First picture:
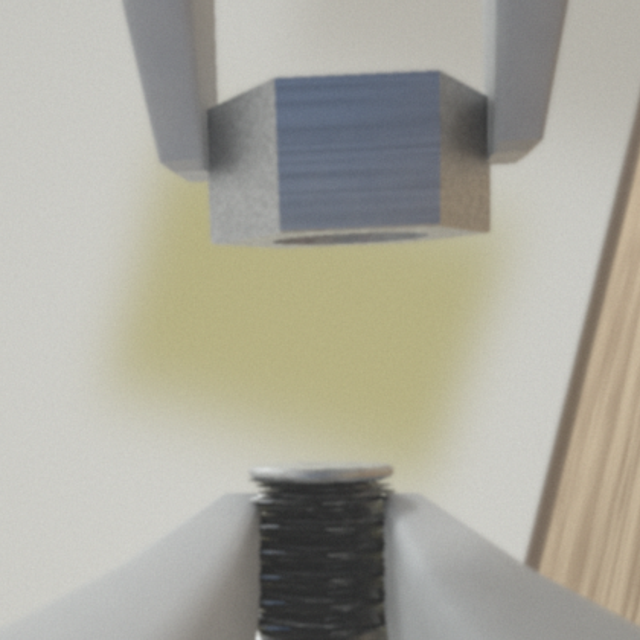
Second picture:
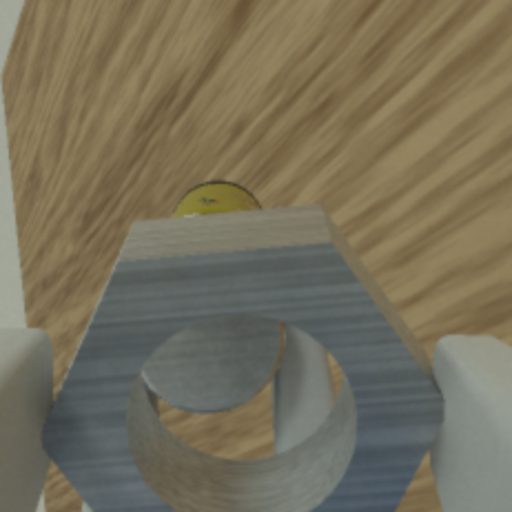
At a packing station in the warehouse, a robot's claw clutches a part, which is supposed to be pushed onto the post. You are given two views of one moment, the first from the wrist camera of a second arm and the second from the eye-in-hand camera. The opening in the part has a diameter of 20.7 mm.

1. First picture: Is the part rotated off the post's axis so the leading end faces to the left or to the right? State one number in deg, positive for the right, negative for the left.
1
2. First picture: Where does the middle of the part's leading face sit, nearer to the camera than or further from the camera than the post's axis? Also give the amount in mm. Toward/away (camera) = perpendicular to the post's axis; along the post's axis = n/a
further, 2.3 mm
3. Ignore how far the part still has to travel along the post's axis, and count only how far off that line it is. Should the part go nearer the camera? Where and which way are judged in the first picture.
Yes
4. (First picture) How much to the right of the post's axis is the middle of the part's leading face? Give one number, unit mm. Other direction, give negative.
4.1
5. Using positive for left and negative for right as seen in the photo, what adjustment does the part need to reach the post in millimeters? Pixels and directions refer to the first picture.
+4.1 mm
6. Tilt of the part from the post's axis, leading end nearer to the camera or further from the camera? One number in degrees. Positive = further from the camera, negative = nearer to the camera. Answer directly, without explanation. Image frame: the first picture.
7
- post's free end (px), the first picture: (320, 465)
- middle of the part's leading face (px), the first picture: (350, 238)
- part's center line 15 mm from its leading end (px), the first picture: (347, 120)
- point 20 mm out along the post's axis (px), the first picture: (319, 312)
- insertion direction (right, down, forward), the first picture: [0.01, 1.00, 0.04]
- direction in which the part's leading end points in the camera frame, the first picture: [0.04, 0.98, 0.17]
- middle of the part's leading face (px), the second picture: (242, 365)
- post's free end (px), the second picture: (207, 339)
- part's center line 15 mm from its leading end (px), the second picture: (241, 417)
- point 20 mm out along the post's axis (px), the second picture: (204, 370)
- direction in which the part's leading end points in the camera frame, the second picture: [0.06, -0.25, 0.97]
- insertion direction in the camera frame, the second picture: [0.04, -0.13, 0.99]
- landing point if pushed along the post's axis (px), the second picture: (239, 319)
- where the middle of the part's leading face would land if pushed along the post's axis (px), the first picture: (351, 463)
